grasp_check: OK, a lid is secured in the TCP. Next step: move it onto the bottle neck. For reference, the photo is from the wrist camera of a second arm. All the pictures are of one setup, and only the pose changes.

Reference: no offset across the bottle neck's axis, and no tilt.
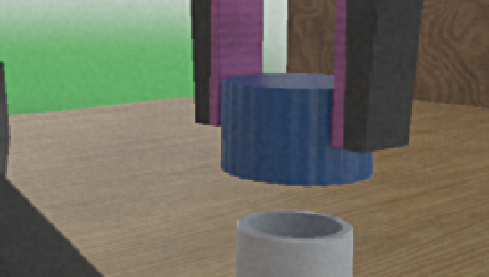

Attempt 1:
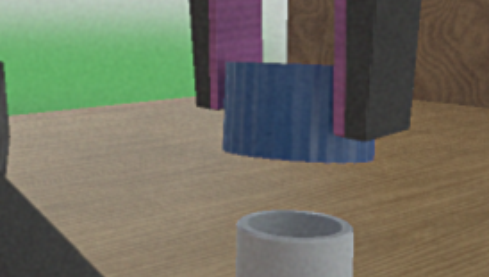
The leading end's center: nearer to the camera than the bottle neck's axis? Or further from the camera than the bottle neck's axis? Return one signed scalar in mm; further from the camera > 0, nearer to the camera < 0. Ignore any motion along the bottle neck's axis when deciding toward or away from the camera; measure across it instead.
0
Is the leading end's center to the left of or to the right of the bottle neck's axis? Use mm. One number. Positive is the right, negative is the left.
0
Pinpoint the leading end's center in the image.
[296, 154]
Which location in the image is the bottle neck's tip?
[294, 224]

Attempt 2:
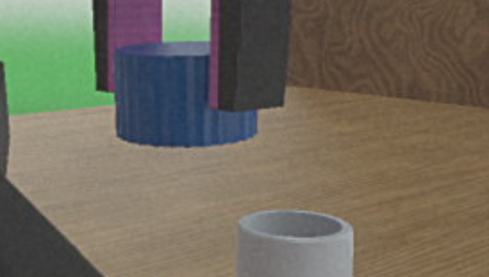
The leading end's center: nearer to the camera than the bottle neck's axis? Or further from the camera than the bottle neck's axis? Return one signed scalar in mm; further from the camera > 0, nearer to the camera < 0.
+7
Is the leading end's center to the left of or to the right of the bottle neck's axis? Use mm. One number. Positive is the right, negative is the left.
-21
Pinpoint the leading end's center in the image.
[186, 132]
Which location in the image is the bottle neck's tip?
[294, 224]

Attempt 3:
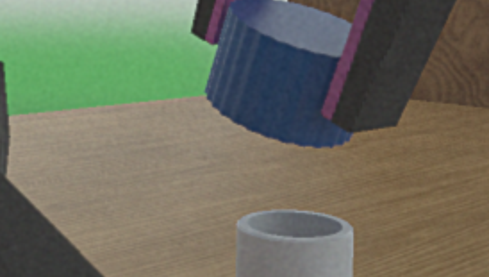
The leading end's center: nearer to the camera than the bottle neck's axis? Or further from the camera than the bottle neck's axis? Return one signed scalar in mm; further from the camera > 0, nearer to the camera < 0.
-3
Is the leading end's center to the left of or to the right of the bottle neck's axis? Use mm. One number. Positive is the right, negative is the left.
-3
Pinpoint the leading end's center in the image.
[278, 110]
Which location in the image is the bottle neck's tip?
[294, 224]

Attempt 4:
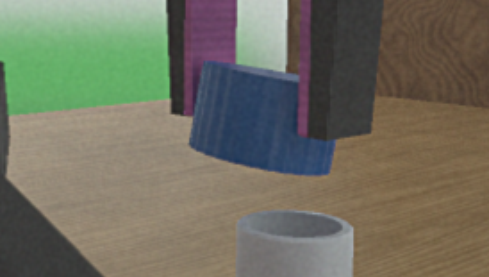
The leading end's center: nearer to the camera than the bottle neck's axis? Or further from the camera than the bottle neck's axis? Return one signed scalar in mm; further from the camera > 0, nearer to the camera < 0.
+7
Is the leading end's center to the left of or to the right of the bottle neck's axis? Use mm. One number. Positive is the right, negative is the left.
-7
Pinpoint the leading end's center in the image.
[258, 157]
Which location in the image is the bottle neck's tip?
[294, 224]

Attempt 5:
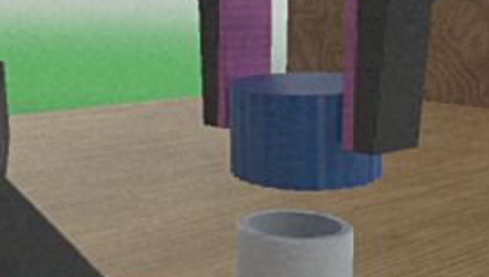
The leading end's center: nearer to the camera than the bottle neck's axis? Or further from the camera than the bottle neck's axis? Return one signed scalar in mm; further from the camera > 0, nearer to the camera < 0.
+1
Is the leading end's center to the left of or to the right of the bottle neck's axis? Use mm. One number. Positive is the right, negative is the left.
+2
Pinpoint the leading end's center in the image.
[304, 171]
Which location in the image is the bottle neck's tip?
[294, 224]
